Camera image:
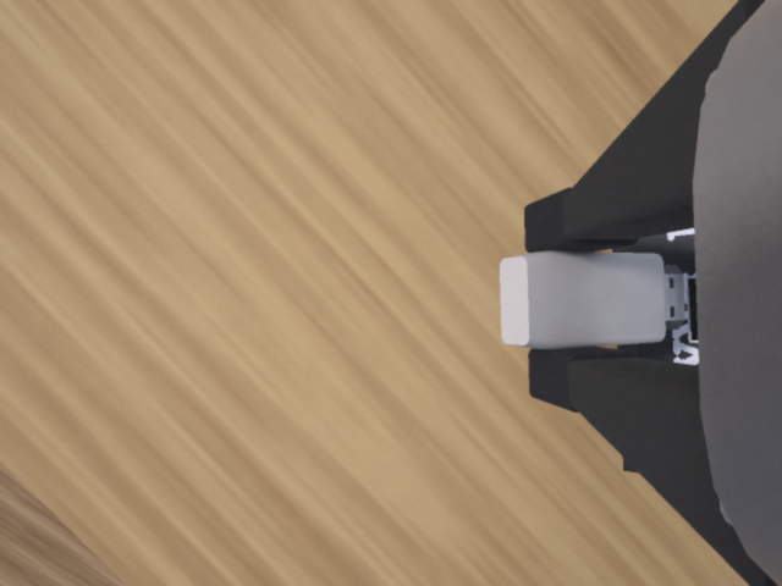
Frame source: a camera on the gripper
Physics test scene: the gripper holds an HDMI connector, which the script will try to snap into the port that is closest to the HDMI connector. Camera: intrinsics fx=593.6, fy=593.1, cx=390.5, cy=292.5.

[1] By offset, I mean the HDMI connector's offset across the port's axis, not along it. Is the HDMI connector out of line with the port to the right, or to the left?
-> left
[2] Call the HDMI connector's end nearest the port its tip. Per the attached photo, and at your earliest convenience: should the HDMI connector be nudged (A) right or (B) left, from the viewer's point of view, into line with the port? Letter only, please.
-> A
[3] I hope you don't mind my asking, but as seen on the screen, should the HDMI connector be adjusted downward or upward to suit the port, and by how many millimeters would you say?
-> Downward, 2.8 mm
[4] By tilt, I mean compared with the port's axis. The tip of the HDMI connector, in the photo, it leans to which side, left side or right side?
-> right
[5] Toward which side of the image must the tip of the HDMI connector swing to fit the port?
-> Left
